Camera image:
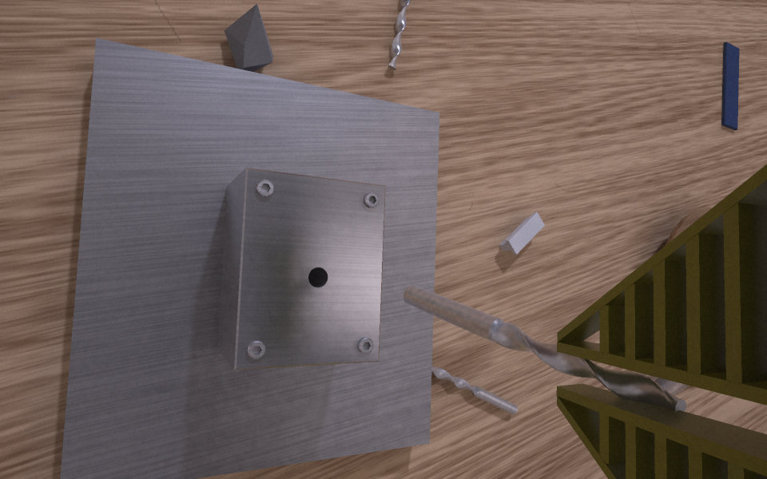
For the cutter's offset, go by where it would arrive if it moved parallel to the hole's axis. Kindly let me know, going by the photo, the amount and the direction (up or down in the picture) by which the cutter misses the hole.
Down, 1.8 mm
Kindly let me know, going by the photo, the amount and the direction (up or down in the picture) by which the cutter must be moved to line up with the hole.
Up, 1.8 mm
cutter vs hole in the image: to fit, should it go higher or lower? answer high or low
high
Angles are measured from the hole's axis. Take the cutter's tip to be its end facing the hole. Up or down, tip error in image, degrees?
Up 11°
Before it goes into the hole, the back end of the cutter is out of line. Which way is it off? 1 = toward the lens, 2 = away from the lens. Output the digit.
2
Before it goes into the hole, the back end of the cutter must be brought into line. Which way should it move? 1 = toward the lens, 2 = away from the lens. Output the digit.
1
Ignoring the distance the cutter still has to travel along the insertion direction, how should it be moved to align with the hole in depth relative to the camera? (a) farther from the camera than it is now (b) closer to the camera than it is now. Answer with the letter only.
b
